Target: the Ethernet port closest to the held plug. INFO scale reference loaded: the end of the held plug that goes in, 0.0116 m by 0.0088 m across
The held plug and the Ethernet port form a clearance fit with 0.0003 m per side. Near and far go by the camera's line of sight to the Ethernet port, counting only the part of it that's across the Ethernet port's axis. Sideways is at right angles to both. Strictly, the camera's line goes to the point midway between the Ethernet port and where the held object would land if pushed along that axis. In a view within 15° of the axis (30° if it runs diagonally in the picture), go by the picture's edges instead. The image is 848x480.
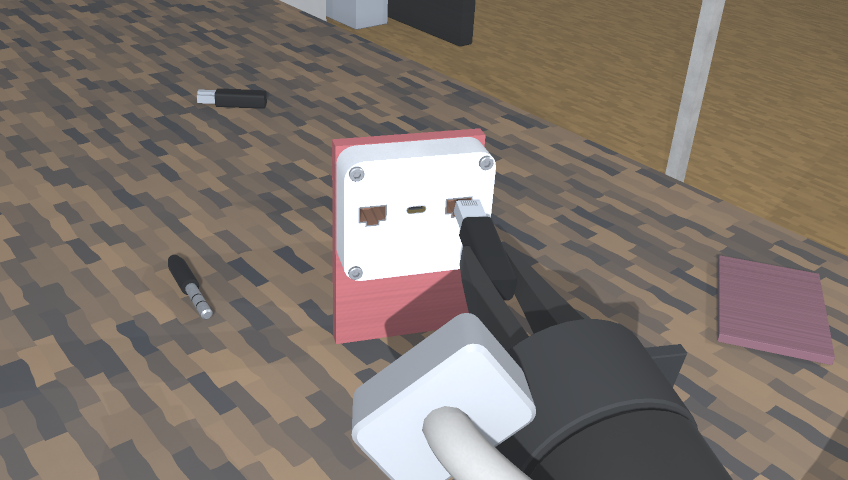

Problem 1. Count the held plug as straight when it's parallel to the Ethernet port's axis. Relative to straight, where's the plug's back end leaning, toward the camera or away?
It's leaning away from the camera.
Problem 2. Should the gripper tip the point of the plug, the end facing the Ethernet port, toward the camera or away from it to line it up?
Away from it
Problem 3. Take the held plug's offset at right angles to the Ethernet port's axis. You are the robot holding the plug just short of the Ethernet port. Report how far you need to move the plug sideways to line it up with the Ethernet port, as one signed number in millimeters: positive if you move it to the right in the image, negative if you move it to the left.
-3.0 mm
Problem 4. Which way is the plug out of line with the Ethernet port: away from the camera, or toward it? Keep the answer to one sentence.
It is out of line toward the camera.
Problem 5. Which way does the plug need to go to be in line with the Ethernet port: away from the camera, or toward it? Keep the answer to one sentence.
It needs to go away from the camera.
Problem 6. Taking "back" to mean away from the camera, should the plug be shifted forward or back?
back
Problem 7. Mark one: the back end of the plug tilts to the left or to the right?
left
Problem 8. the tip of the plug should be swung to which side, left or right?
left
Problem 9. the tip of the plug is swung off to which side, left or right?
right
